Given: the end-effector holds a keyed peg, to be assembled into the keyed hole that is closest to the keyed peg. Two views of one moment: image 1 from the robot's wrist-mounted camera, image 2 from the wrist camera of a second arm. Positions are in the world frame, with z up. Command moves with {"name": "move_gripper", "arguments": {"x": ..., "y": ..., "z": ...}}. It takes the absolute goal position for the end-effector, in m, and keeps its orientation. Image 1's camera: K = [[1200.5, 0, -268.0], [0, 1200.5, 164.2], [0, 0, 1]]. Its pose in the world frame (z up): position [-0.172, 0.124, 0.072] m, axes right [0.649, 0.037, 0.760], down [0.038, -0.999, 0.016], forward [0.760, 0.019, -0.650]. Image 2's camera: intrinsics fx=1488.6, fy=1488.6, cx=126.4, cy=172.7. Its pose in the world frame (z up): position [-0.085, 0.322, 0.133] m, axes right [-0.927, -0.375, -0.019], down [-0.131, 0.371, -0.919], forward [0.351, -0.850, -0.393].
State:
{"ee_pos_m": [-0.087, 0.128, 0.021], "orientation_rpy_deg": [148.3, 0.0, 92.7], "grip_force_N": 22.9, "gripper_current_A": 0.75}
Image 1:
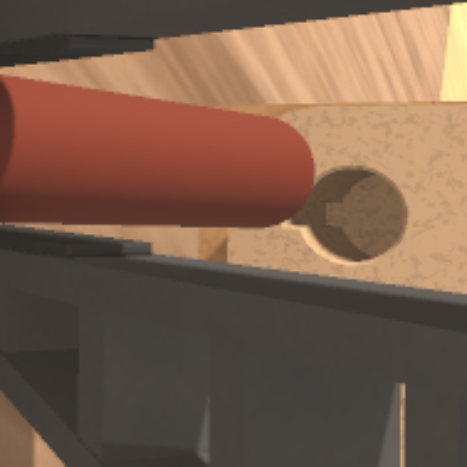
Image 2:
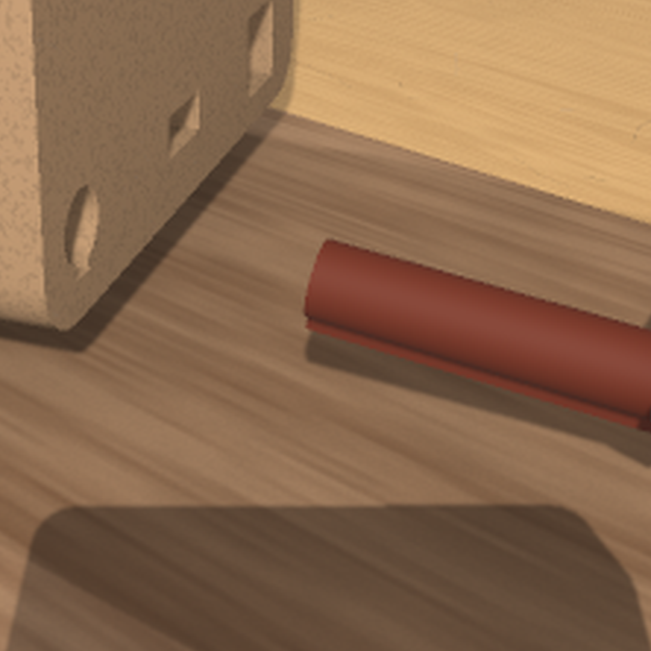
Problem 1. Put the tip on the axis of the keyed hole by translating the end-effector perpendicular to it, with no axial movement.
{"name": "move_gripper", "arguments": {"x": -0.087, "y": 0.124, "z": 0.021}}

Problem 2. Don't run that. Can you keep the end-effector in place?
{"name": "move_gripper", "arguments": {"x": -0.087, "y": 0.128, "z": 0.021}}
